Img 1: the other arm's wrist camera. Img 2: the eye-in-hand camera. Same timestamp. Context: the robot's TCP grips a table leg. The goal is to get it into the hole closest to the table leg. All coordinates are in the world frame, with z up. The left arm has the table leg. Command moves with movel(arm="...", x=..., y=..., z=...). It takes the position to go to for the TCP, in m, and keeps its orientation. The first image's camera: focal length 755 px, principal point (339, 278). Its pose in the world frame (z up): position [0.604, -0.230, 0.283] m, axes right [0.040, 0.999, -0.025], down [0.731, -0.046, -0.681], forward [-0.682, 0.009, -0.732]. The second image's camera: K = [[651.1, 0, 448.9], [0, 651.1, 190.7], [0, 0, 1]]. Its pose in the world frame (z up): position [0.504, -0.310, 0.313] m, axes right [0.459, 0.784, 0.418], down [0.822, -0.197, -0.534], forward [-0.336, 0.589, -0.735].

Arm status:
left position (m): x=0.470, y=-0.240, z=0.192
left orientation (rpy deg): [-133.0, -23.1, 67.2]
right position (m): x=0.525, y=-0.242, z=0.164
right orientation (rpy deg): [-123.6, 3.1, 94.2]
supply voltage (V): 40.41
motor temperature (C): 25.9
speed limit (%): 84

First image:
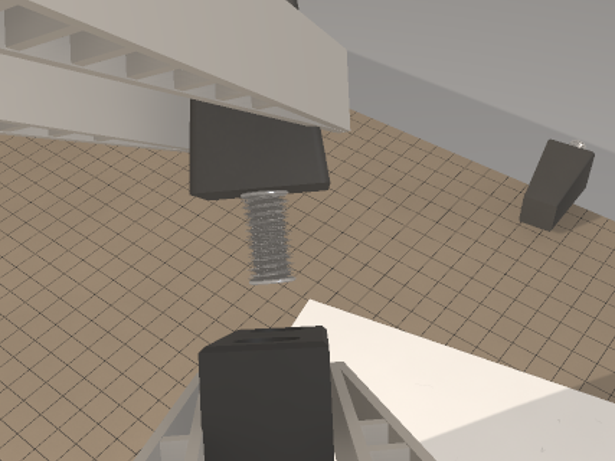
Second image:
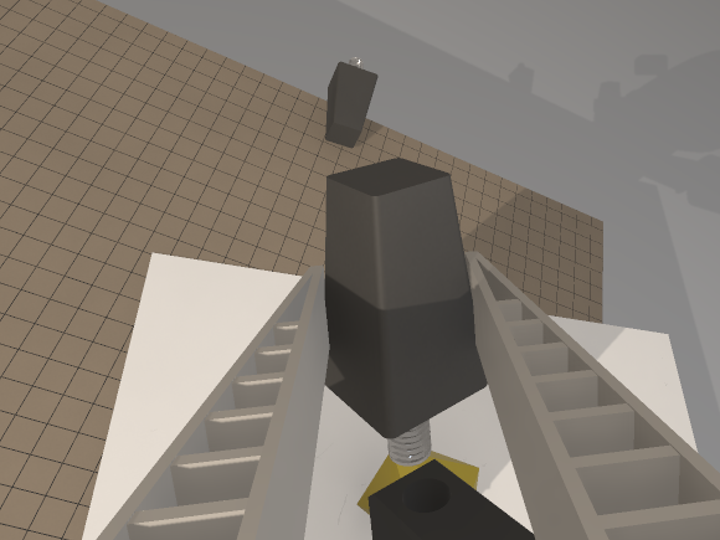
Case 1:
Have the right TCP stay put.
movel(arm="right", x=0.525, y=-0.242, z=0.164)
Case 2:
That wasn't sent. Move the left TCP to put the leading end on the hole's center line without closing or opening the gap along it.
movel(arm="left", x=0.473, y=-0.239, z=0.195)
